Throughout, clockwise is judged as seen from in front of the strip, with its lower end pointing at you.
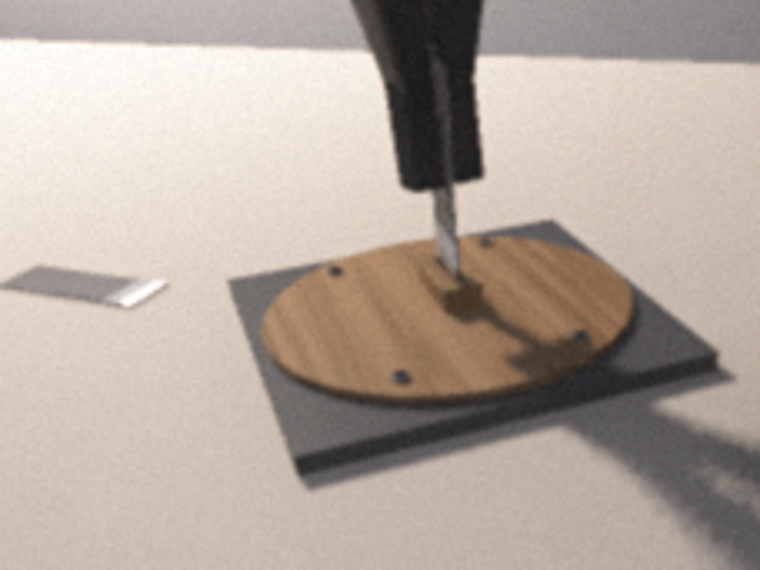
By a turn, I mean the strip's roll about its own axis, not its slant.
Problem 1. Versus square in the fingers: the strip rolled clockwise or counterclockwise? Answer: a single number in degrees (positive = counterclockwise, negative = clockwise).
10
